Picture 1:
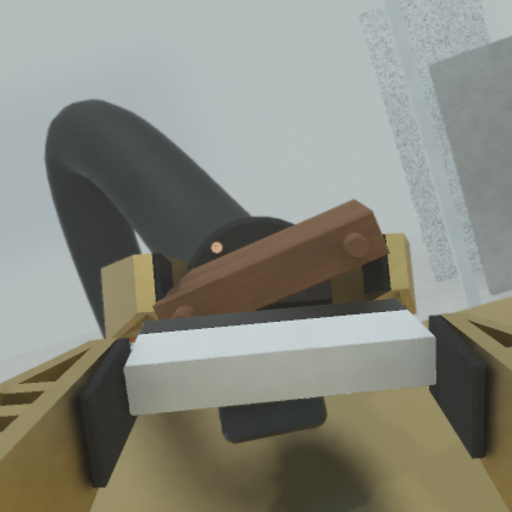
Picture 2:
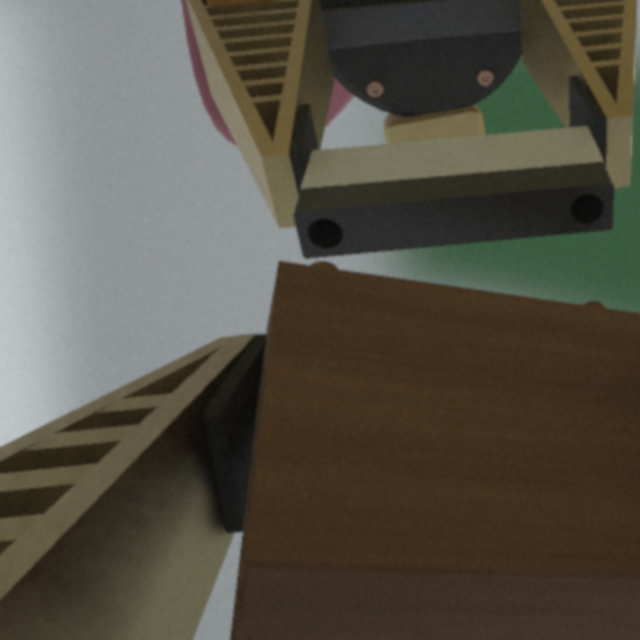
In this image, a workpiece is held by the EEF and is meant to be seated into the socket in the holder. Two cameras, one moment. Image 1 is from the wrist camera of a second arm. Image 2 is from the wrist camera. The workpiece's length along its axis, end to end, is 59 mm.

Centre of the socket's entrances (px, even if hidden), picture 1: (273,330)
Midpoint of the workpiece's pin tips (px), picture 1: (267,286)
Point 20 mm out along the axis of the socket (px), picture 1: (267,303)
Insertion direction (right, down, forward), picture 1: [0.09, 0.24, -0.97]
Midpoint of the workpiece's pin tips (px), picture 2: (463,294)
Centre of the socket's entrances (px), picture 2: (457,221)
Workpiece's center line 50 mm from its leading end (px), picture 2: (538,544)
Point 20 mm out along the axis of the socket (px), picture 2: (461,289)
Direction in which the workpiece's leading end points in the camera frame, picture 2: [-0.21, -0.46, 0.86]
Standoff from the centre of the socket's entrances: 12.4 mm
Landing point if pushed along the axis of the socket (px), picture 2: (460,253)
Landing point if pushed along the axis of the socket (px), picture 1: (271,301)
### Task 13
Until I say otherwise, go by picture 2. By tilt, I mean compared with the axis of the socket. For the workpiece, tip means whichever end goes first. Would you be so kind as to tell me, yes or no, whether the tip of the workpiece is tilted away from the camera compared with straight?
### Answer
Yes
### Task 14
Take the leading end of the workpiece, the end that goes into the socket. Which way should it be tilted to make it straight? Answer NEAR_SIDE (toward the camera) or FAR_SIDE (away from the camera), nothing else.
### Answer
NEAR_SIDE
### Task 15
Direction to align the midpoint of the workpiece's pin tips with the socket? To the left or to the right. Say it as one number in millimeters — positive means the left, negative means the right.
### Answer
0.2
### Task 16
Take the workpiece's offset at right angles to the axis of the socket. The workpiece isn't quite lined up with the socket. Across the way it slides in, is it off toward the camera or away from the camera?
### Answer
away
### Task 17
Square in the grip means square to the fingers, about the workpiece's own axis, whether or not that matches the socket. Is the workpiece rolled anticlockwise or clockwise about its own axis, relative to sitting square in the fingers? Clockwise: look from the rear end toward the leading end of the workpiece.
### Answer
Clockwise
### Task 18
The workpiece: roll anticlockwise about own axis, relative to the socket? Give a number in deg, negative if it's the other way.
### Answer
-20
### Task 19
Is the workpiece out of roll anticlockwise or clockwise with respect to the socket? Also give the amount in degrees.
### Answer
Clockwise, 20 degrees
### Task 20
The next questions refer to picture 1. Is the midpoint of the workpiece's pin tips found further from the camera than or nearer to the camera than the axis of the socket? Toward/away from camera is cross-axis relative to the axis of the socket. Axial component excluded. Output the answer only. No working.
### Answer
Nearer
